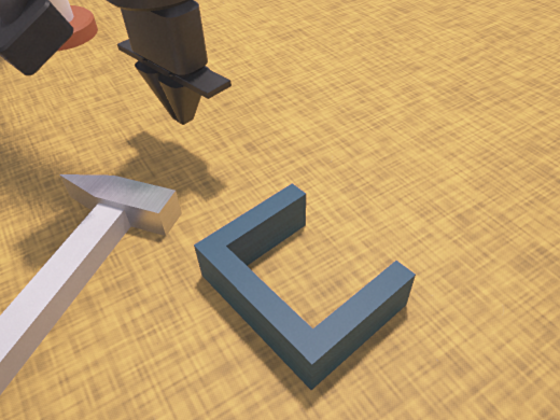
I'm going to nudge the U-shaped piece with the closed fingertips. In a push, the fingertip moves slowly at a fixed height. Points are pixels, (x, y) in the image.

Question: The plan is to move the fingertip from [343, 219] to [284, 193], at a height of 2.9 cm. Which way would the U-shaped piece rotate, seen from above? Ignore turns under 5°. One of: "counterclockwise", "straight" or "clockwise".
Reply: counterclockwise
